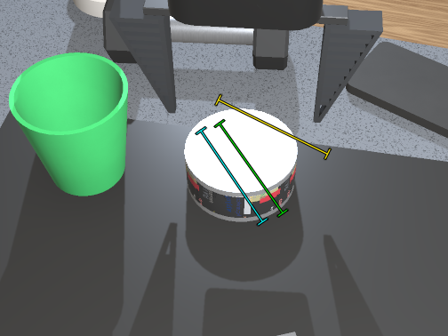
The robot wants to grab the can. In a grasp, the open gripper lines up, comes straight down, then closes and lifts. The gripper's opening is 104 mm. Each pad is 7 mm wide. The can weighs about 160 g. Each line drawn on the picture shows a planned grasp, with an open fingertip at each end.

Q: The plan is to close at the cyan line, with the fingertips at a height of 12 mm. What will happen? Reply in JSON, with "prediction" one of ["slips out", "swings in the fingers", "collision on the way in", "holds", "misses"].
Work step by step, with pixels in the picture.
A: Open fingertips: (200, 130) and (262, 221)
Way in: clear.
The fingers overlap it by 23 mm from their tips.
Width at the pads: 83 mm
Once gripped, the pads press on it about 5° from head-on.
Weight: about 160 g
Center of mass: (240, 164), 10 mm horizontally from the middle of where it's gripped
The pads can hold that.
Answer: {"prediction": "holds"}
